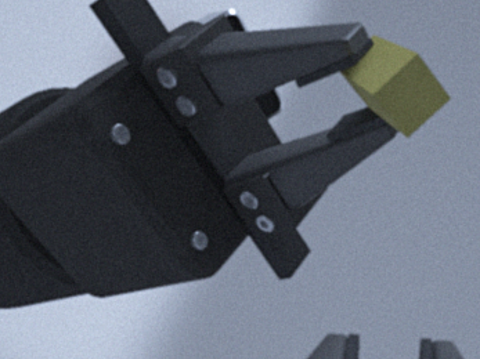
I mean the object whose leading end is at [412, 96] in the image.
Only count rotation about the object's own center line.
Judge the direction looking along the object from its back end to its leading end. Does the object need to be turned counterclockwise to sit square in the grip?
Yes
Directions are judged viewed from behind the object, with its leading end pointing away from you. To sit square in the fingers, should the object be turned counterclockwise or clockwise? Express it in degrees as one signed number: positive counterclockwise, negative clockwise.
+11.2
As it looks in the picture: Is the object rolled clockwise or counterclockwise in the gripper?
Counterclockwise
